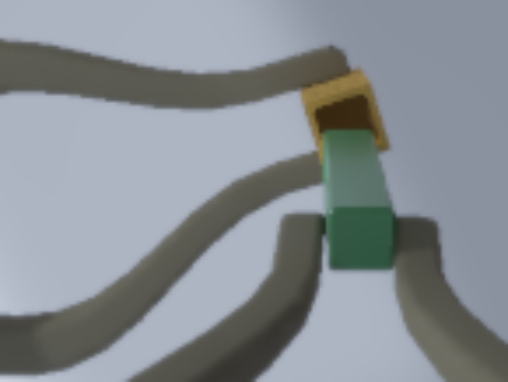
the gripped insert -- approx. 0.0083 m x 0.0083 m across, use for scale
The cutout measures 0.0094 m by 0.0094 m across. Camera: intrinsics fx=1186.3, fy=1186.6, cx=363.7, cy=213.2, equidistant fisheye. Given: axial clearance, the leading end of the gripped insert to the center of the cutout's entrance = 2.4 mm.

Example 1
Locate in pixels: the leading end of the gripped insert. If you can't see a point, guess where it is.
x=348, y=154

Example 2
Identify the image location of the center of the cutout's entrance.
x=347, y=127

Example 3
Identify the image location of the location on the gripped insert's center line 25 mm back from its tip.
x=353, y=191

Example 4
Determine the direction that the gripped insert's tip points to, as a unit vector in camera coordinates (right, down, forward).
[-0.05, -0.26, 0.96]

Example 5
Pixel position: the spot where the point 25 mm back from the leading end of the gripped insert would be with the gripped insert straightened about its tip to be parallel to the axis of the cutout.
x=359, y=185

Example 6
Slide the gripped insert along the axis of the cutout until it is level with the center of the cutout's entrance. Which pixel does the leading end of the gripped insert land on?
x=347, y=152

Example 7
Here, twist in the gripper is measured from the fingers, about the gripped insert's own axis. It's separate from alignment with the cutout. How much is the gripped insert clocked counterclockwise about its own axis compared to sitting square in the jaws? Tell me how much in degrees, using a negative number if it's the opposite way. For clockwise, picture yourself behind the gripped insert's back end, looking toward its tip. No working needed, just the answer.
+1.6

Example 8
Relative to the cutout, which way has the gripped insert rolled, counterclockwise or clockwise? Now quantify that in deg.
17.4° clockwise

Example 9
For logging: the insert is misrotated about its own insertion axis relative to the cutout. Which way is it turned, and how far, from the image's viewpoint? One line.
clockwise 17.4 degrees

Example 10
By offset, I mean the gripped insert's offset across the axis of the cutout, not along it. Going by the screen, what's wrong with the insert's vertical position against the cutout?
It's low

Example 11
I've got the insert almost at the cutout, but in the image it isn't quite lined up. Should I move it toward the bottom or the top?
top

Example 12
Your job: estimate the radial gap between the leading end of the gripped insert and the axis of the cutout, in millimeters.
4.2
